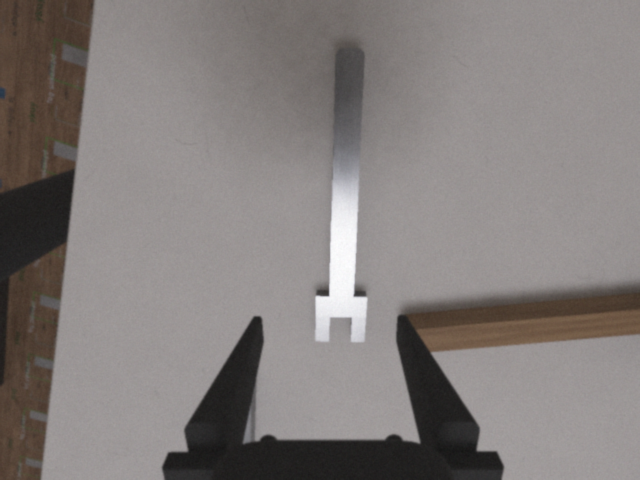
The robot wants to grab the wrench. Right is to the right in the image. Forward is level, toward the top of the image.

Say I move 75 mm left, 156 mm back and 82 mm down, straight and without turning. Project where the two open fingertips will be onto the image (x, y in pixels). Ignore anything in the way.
(195, 434) and (271, 434)

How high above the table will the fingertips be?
39 mm

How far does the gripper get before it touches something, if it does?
All the way

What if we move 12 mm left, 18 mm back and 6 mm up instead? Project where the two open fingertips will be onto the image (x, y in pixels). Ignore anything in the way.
(237, 369) and (369, 368)

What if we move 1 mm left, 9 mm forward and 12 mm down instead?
(262, 298) and (390, 296)

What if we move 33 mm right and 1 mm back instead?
(334, 331) and (468, 330)

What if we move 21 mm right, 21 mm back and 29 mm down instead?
(310, 331) and (423, 330)
